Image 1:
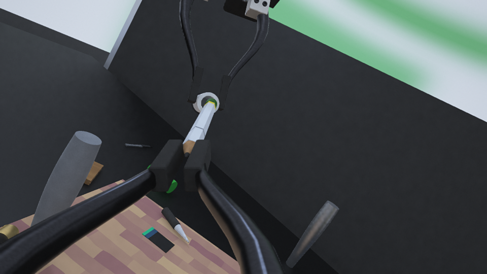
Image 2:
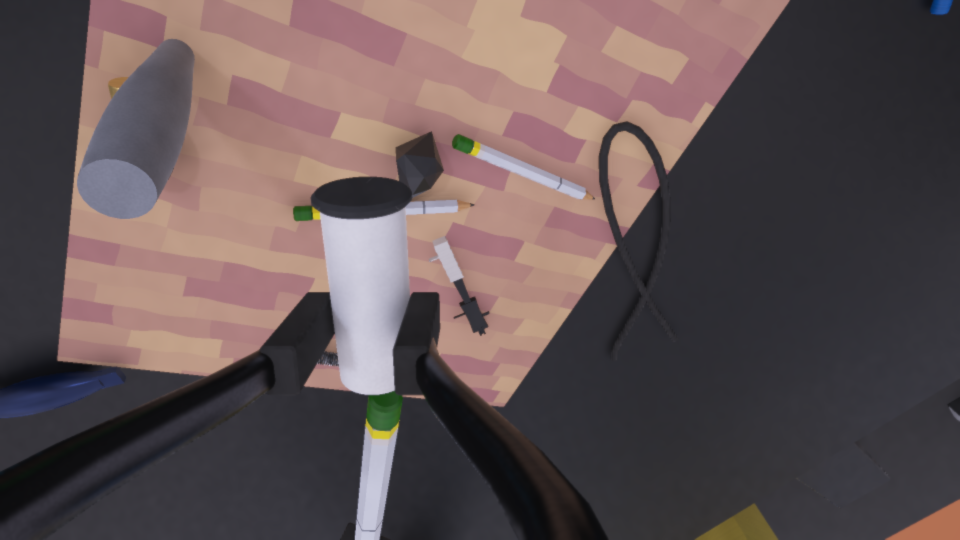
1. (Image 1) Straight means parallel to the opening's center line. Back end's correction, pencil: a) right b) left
a
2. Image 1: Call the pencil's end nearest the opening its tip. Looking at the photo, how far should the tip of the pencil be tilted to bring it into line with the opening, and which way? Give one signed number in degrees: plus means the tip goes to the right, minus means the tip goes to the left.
-14.0°
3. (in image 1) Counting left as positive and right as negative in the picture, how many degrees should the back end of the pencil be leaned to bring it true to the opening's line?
-14.0°
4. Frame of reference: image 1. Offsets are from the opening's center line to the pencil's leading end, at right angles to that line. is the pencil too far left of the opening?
no
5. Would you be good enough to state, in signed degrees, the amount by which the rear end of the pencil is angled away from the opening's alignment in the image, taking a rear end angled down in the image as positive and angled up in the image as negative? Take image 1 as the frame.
+13.0°
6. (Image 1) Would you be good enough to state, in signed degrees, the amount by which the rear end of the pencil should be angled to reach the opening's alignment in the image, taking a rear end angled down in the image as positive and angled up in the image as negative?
-13.0°
